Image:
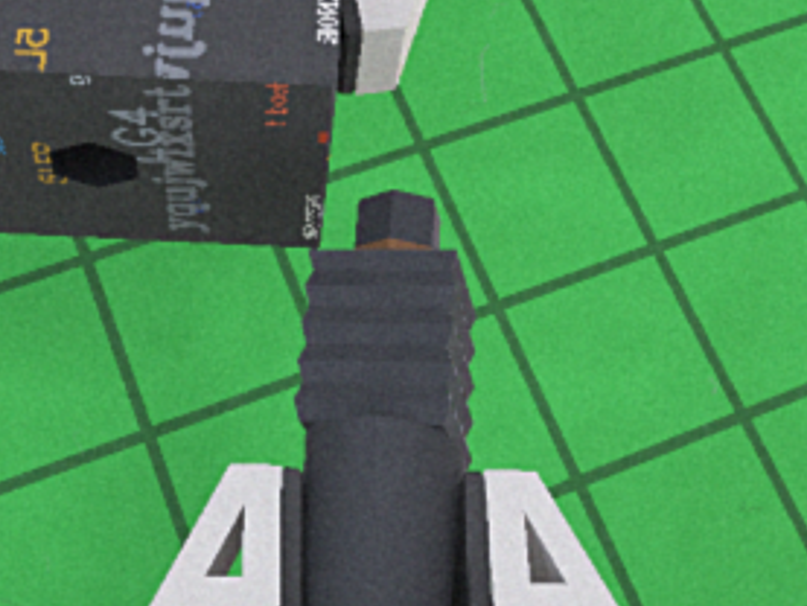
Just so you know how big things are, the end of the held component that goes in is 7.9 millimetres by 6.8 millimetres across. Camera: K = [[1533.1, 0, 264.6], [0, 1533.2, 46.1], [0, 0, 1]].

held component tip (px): (399, 207)
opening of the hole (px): (94, 165)
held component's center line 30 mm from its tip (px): (378, 550)
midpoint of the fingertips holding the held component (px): (377, 488)
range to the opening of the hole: 14.1 cm
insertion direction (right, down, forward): [0.05, -0.85, 0.52]
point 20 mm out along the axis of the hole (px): (69, 376)
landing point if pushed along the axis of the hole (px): (399, 173)
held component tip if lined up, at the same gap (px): (90, 198)
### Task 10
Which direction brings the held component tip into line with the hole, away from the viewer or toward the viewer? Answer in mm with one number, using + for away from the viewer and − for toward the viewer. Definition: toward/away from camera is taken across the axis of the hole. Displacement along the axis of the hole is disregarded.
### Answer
+1.9
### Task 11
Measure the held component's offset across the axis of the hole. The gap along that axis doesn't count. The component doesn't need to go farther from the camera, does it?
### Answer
Yes, it does.
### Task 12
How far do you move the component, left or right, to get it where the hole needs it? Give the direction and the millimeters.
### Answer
27.7 mm left
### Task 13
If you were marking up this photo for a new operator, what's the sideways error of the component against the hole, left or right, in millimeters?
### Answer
Right, 27.7 mm
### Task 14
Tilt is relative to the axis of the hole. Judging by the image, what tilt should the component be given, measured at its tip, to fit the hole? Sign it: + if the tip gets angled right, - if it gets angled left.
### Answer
-3°
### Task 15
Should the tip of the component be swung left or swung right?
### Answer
It should be swung left.
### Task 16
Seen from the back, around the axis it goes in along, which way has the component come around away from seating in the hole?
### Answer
Counterclockwise
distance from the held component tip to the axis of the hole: 27.8 mm
